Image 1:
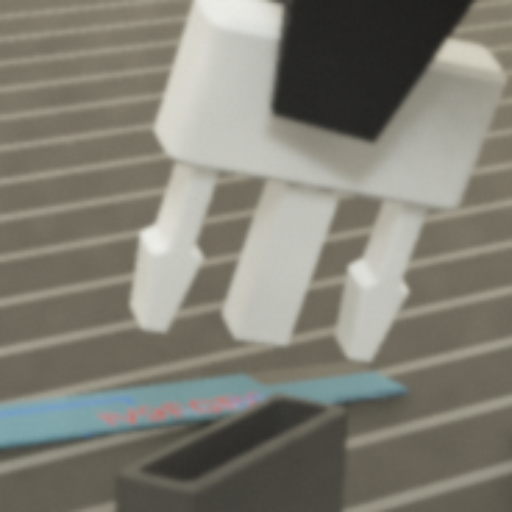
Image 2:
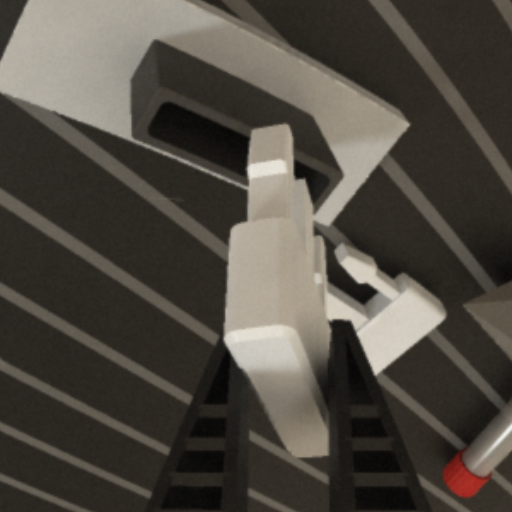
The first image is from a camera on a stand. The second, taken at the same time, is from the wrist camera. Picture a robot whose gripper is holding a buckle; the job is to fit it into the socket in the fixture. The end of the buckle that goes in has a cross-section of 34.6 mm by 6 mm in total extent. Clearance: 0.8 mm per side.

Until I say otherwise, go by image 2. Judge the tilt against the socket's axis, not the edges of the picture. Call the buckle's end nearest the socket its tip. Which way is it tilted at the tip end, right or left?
right
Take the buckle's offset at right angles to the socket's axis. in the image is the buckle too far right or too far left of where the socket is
too far right
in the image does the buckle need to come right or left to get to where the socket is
left
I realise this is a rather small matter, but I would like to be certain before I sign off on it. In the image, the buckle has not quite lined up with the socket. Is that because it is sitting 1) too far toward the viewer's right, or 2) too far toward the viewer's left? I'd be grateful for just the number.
1
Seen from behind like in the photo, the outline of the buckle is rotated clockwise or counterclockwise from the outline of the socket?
clockwise
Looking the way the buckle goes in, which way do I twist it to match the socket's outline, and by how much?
Counterclockwise, 42.0°
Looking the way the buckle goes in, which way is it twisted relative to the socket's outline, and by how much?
Clockwise, 42.0°
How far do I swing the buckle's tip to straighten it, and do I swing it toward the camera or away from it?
10.9°, away from the camera
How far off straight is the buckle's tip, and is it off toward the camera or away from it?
10.9°, toward the camera
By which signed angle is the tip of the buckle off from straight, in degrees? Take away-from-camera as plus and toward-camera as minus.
-10.9°
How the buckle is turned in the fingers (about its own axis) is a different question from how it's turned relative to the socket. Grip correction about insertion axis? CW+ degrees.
+12.8°
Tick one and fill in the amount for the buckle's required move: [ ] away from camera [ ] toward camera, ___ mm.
Toward camera, 4 mm
